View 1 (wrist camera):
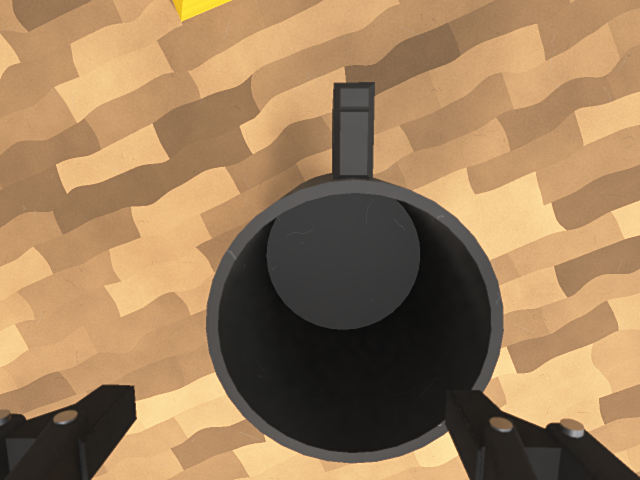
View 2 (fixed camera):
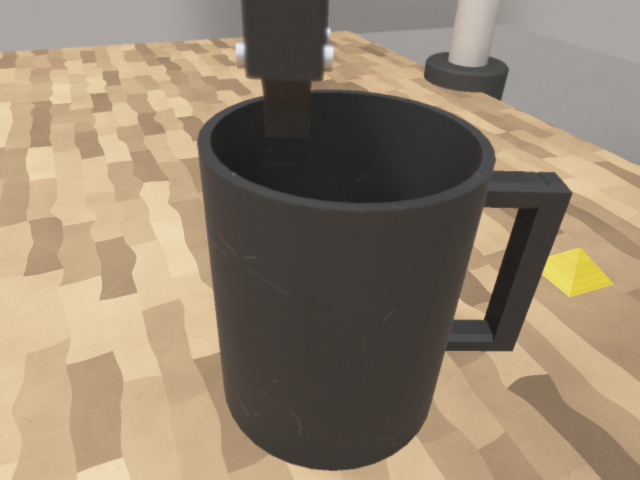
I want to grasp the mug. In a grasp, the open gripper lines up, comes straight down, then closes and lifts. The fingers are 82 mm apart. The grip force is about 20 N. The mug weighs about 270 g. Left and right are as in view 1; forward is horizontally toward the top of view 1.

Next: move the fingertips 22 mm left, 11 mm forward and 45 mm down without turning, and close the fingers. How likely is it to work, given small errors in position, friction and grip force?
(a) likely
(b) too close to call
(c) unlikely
a
